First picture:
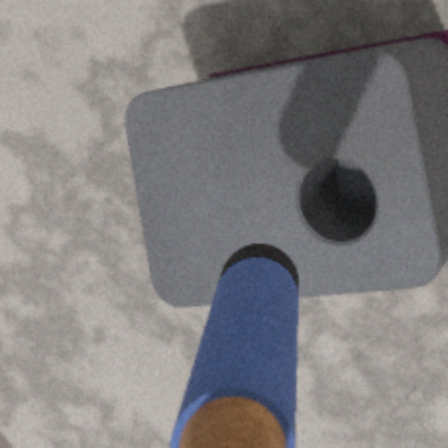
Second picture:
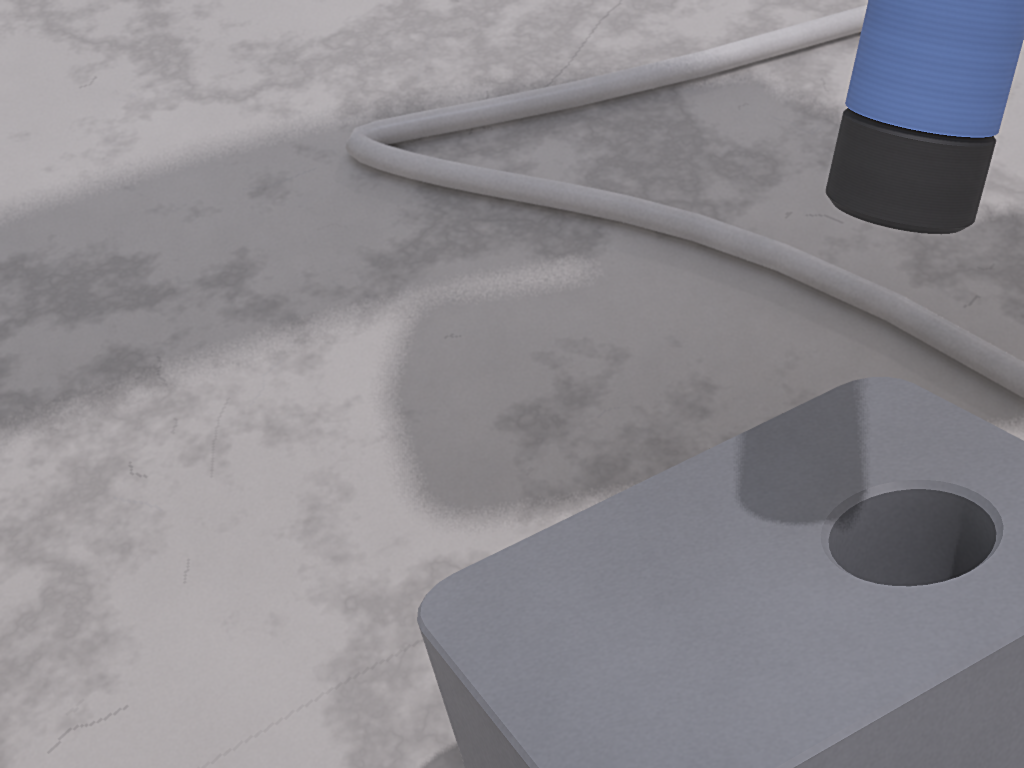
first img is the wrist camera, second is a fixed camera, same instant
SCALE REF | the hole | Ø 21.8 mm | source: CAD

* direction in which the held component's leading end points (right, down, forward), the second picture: [-0.14, 0.91, 0.38]
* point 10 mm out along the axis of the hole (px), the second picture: (903, 468)
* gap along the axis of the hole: 48.8 mm
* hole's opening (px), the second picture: (910, 530)

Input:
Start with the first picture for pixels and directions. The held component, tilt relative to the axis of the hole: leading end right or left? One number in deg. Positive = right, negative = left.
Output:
-21

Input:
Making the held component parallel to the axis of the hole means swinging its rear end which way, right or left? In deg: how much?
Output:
left, 21°
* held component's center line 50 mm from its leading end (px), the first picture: (243, 382)
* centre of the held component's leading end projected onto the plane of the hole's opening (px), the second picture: (934, 554)
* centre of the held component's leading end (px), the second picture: (897, 213)
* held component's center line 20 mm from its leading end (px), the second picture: (941, 37)

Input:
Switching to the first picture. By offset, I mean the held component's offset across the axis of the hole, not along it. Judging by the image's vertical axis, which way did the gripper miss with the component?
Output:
Down

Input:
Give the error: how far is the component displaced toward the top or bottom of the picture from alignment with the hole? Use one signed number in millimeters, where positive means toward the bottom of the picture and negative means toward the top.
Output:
+6.2 mm
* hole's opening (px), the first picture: (336, 201)
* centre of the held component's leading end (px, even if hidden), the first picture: (259, 281)
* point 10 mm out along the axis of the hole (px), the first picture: (322, 210)
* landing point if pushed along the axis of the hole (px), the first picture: (336, 224)

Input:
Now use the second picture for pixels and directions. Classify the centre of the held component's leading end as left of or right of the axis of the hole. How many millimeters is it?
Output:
right, 2.6 mm

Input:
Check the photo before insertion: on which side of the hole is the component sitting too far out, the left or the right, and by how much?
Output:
The right, 2.6 mm
